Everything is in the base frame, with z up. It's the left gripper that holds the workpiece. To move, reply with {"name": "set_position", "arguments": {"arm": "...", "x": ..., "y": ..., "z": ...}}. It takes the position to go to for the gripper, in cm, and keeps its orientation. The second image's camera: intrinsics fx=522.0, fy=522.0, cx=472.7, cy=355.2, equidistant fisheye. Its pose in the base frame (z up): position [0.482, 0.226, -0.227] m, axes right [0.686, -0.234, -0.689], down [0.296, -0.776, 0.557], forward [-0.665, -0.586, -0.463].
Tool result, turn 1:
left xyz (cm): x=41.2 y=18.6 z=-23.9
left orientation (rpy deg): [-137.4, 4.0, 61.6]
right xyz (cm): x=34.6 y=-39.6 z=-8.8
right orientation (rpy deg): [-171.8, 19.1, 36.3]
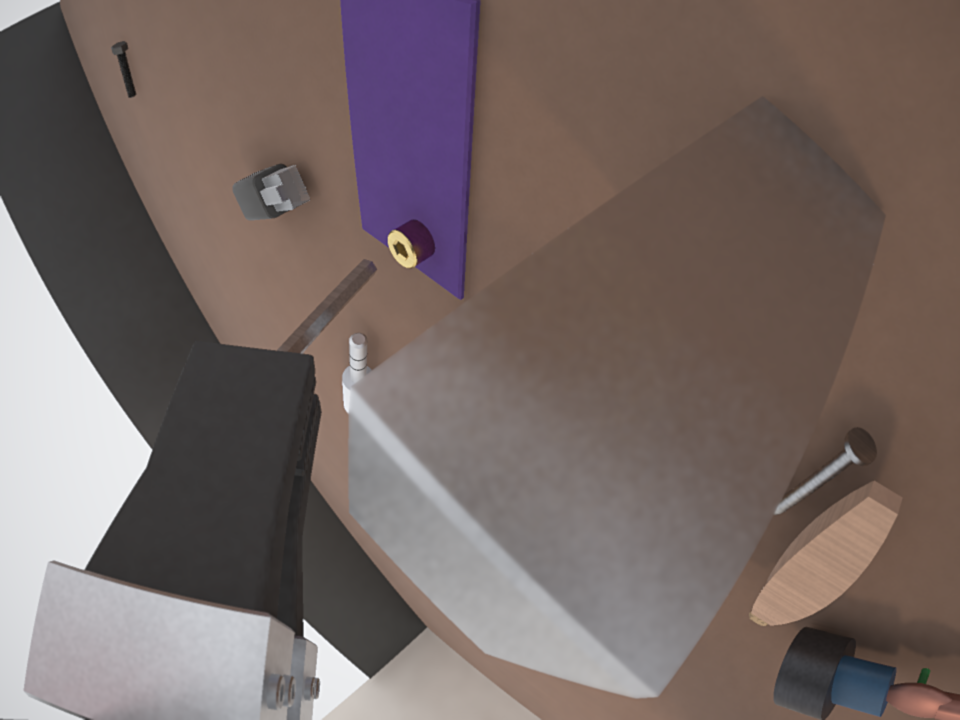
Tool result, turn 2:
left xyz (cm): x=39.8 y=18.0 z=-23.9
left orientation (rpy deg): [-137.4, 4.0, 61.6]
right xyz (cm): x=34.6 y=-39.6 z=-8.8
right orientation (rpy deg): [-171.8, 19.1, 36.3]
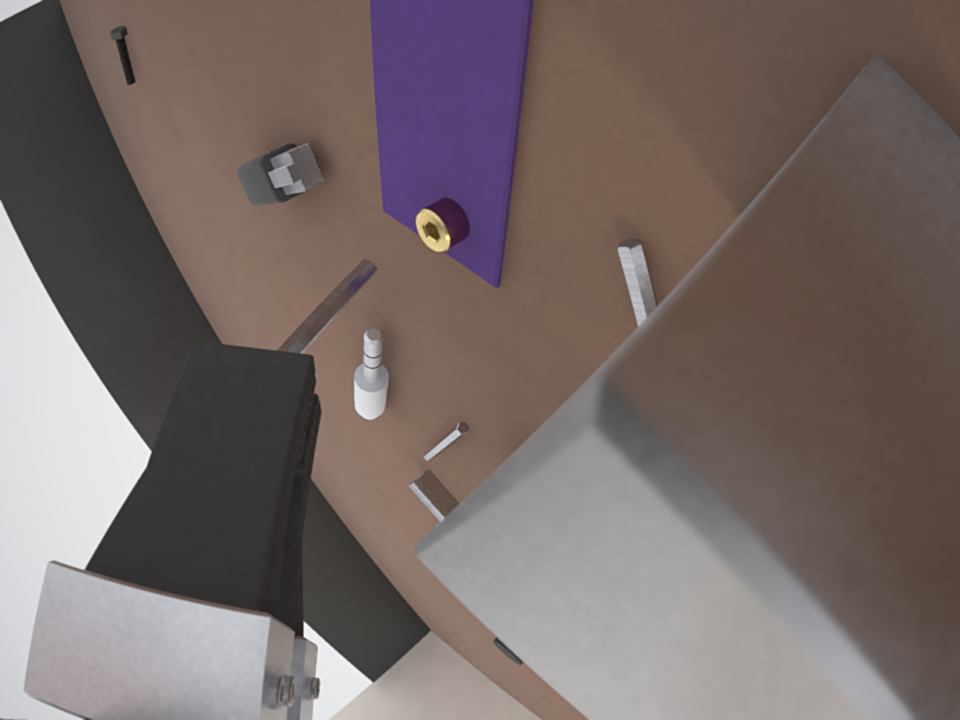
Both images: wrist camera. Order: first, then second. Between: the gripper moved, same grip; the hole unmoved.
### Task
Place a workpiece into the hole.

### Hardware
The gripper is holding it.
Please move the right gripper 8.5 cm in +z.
{"name": "set_position", "arguments": {"arm": "right", "x": 34.6, "y": -39.6, "z": -0.3}}
